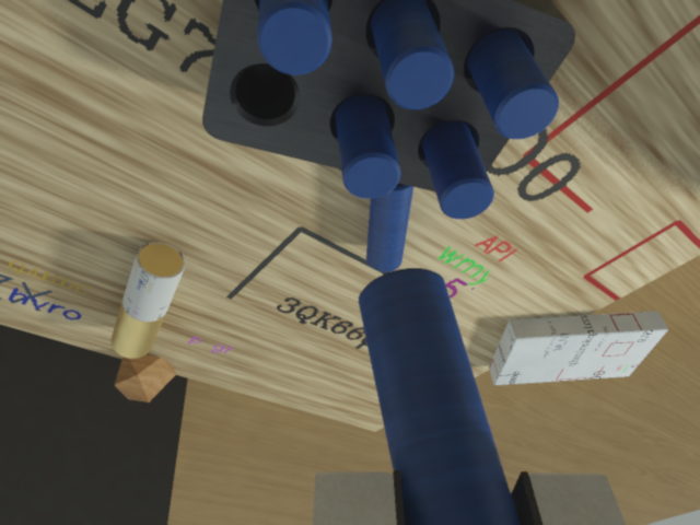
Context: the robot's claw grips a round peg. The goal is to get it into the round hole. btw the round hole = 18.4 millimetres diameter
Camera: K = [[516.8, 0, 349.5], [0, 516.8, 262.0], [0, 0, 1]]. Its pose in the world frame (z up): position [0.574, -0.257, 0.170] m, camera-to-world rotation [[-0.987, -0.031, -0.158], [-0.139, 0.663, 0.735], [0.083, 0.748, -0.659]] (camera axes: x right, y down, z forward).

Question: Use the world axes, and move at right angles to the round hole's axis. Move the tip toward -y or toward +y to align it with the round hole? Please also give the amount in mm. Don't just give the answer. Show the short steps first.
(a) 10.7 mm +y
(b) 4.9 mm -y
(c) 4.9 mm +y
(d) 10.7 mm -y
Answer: Move to the right ≈ -29.3 mm, along [-0.99, -0.14, 0.00]
Move further from the camera ≈ 6.7 mm, along [-0.14, 0.99, 0.00]
y: -29.3 × -0.14 + 6.7 × 0.99 = 10.7 mm
Final answer: a
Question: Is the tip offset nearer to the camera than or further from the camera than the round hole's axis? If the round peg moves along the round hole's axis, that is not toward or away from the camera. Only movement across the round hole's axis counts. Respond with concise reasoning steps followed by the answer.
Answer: Tip at (400, 288), round hole at (265, 96)
Gap along the axis ≈ 84.2 mm
Pushed straight in, it lands at (359, 71)
Its miss has a component of 20.1 px nearer to the camera
Scale that way ≈ 3.0 px/mm
Offset = 20.1 / 3.0 = 6.7 mm
Final answer: nearer
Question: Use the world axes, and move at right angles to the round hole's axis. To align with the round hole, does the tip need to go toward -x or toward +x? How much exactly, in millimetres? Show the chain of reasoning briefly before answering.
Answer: Move to the right ≈ -29.3 mm, along [-0.99, -0.14, 0.00]
Move further from the camera ≈ 6.7 mm, along [-0.14, 0.99, 0.00]
x: -29.3 × -0.99 + 6.7 × -0.14 = 28.1 mm
Final answer: 28.1 mm +x
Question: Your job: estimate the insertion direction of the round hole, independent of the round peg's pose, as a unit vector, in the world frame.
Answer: [0.00, 0.00, -1.00]
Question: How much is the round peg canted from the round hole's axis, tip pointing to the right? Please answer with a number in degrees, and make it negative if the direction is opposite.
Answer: -5
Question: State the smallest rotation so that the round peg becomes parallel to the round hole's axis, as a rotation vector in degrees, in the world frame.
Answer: [9, 7, 0]
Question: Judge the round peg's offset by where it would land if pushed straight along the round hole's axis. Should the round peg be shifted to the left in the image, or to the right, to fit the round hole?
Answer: It should be shifted to the left.
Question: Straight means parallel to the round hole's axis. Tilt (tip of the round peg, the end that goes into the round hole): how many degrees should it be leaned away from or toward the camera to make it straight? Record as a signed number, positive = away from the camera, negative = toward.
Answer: 10°
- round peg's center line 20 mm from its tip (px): (425, 386)
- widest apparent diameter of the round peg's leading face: 78 px
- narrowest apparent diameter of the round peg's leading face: 35 px
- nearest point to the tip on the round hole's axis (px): (254, 318)
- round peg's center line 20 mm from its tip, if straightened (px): (417, 379)
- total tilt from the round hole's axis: 11°
